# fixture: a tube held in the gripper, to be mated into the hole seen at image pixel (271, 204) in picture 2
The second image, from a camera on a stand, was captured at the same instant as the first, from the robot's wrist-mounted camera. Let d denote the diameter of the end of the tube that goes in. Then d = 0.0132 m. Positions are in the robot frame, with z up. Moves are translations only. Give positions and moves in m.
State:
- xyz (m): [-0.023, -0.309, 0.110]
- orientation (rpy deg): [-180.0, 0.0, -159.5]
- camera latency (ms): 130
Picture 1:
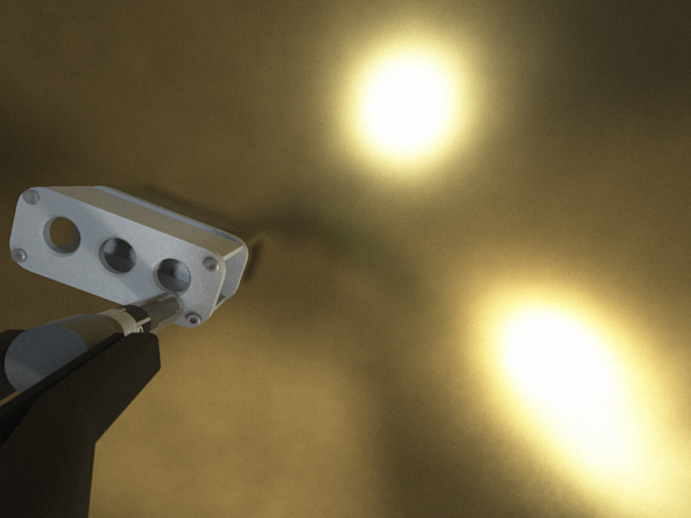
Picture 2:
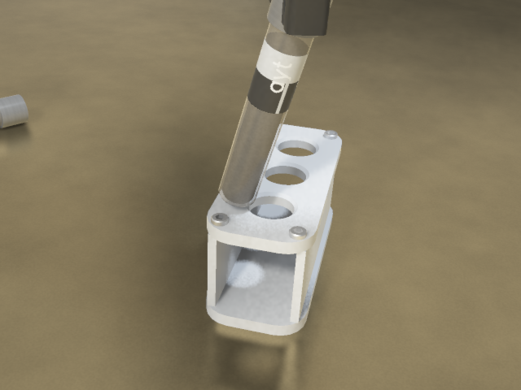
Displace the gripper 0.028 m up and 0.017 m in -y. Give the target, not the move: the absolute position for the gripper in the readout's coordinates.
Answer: [-0.023, -0.326, 0.138]
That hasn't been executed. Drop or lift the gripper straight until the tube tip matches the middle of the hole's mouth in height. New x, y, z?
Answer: [-0.023, -0.309, 0.106]
